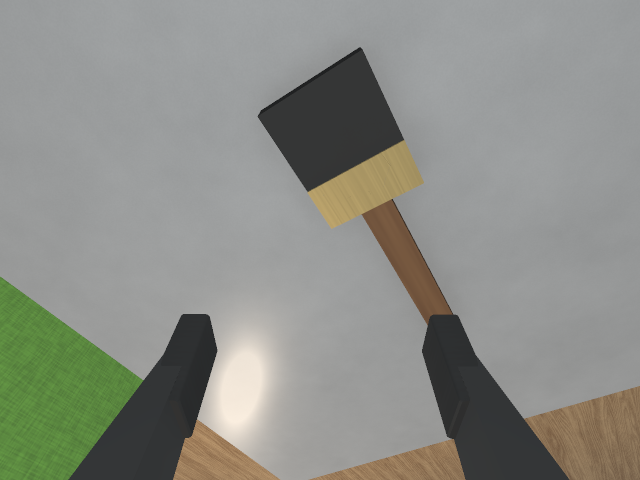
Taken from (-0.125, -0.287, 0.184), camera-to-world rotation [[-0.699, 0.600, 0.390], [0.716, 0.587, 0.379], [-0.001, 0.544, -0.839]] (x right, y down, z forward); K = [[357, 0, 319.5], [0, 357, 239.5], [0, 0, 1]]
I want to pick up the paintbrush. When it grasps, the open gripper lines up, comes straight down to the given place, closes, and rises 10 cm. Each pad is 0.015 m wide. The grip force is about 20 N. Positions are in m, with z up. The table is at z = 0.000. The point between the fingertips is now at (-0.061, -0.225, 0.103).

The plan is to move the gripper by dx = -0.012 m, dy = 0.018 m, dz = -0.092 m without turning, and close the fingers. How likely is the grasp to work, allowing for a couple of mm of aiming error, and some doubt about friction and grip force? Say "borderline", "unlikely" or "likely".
borderline
